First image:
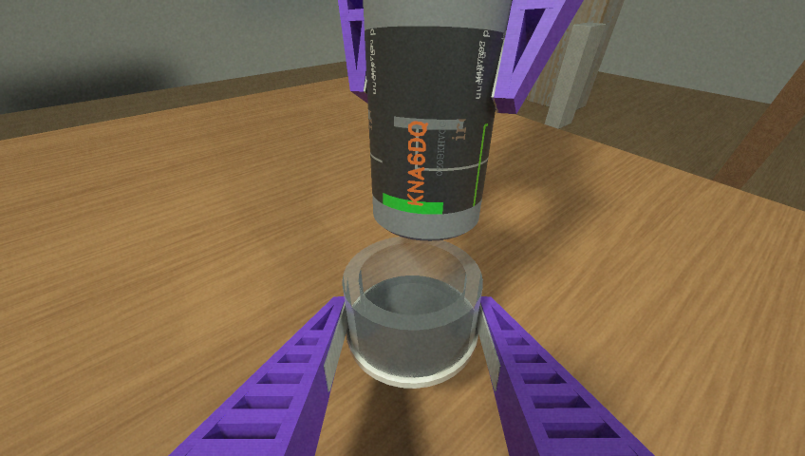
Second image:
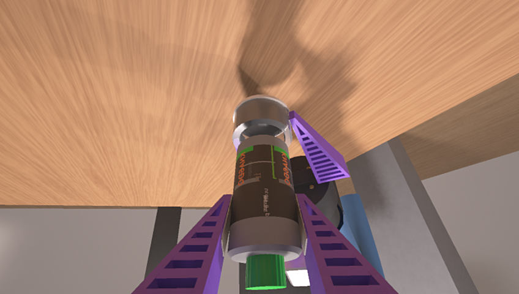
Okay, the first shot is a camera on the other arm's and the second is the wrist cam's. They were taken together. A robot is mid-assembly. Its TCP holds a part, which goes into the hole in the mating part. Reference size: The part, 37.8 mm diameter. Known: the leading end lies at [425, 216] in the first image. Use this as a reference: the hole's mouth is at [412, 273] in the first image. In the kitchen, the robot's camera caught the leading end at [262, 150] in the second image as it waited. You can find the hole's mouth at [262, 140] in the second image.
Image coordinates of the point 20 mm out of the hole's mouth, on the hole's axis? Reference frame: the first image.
[413, 226]
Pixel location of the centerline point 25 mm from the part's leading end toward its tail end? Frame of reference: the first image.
[429, 147]
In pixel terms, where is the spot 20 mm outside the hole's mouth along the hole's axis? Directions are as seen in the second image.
[262, 159]
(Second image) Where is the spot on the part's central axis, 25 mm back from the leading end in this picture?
[263, 179]
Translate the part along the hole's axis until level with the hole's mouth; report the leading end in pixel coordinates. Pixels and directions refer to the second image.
[262, 131]
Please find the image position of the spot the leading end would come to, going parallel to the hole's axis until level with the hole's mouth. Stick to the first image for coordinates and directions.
[424, 257]
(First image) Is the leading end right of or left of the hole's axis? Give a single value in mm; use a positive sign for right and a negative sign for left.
4
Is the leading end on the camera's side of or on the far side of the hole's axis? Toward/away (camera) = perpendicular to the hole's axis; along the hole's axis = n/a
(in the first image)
Far side
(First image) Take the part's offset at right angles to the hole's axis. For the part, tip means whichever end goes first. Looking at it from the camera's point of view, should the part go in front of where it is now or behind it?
front
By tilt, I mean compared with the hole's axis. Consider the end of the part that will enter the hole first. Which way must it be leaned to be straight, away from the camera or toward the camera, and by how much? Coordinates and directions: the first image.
Away from the camera, 2°
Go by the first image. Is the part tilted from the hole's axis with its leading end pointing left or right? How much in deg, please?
1° left
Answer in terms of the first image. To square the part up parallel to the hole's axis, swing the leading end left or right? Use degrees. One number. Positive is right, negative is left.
1
